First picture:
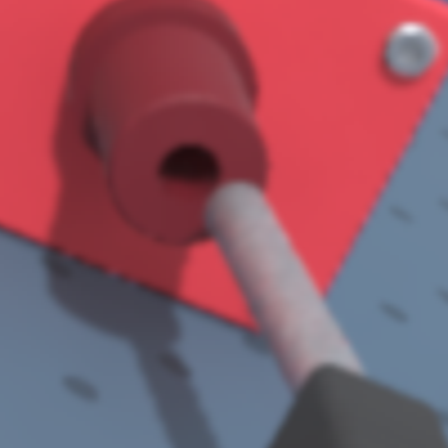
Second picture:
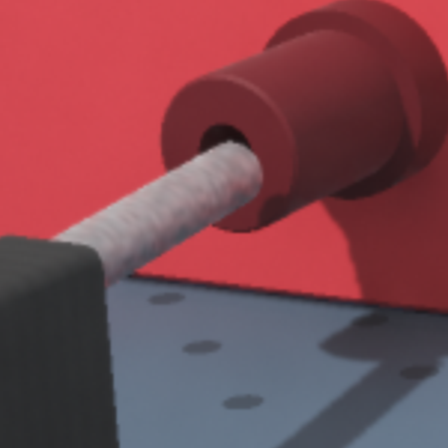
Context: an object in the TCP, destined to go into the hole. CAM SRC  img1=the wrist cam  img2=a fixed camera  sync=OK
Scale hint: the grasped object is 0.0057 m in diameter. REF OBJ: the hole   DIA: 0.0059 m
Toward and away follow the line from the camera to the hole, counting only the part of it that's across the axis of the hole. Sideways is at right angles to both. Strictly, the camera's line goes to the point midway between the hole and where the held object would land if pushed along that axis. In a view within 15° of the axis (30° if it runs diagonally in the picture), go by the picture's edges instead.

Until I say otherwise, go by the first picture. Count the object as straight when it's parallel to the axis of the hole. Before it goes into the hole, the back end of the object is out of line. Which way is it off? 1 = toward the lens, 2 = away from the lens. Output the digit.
2

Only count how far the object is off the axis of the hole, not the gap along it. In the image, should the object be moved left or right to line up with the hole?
Left

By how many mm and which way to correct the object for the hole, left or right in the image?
2.8 mm left

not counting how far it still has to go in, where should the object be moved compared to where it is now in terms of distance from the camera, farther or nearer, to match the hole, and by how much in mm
nearer, 2.8 mm

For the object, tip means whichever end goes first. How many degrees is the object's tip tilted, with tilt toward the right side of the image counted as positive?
-4.9°
